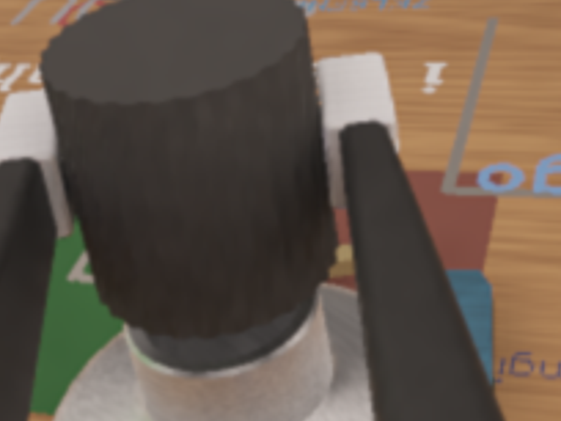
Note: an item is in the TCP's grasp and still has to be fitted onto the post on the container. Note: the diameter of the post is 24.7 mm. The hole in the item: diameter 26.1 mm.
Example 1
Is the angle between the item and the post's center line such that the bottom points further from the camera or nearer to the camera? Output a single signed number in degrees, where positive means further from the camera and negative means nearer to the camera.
-1
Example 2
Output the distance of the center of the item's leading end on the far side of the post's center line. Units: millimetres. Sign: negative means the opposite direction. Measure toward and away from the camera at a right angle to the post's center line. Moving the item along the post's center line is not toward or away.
0
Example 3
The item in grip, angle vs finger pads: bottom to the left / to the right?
right
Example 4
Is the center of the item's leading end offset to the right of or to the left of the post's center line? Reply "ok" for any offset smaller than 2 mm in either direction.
ok
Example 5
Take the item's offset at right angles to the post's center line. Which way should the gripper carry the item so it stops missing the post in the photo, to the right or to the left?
It should carry it to the left.
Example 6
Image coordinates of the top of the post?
(220, 304)
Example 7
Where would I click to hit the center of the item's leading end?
(216, 256)
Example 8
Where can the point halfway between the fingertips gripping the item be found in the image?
(198, 113)
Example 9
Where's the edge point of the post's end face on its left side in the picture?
(127, 327)
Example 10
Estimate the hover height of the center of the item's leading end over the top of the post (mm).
7 mm
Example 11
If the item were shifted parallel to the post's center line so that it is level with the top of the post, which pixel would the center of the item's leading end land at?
(227, 303)
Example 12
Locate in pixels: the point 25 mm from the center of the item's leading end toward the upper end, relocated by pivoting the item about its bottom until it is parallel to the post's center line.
(174, 79)
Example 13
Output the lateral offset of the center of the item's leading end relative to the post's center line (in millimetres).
1 mm
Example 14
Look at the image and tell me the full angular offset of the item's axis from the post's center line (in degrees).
2°
